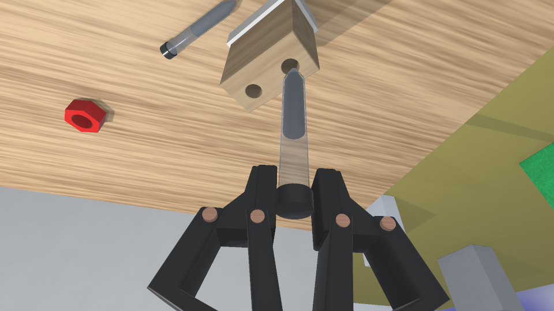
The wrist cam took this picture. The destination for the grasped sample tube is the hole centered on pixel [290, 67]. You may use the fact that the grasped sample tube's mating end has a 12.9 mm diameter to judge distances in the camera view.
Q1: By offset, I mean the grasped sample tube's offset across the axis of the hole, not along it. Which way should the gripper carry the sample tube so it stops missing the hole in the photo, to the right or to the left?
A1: It should carry it to the left.

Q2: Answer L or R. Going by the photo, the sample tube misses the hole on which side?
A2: R

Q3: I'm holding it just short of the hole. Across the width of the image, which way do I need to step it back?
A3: To the left.

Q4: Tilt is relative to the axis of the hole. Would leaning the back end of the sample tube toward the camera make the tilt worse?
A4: No

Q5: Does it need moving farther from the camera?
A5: Yes.

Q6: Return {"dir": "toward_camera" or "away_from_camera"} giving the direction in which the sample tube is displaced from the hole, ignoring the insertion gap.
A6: {"dir": "toward_camera"}
